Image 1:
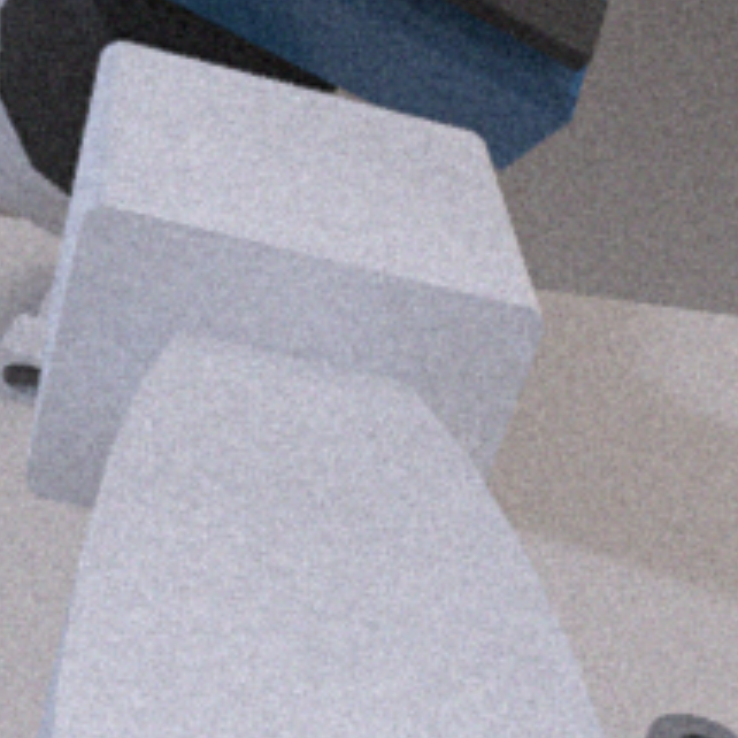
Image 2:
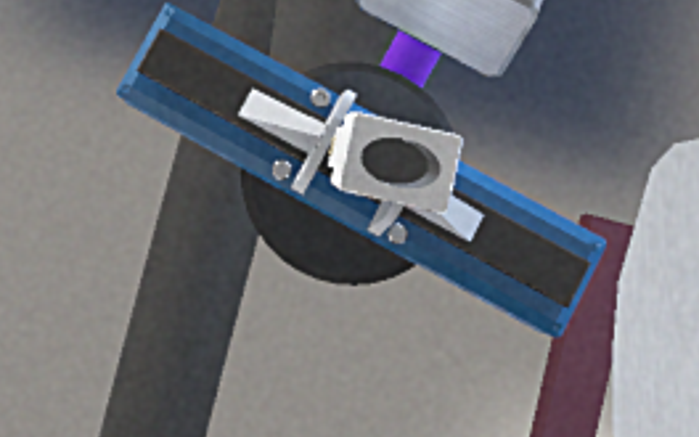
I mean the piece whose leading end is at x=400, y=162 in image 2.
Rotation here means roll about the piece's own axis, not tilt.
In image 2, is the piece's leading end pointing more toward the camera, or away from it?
toward
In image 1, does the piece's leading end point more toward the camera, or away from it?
away
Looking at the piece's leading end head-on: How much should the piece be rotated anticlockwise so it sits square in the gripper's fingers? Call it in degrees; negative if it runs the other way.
-16
